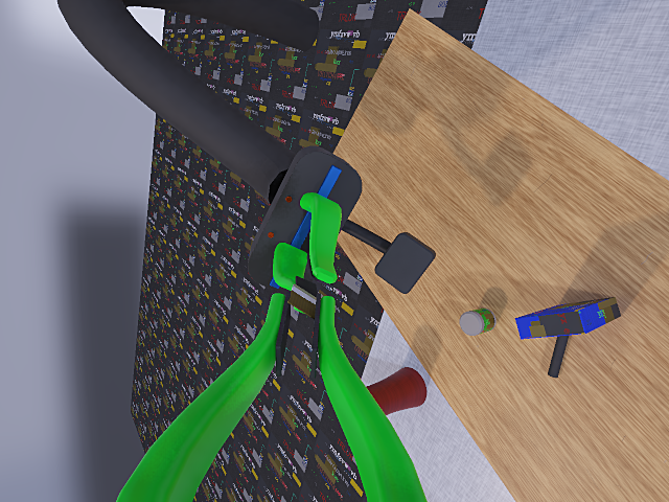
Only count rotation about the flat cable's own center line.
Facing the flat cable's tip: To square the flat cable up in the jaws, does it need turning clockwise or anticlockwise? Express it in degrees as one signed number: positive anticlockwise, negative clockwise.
-31
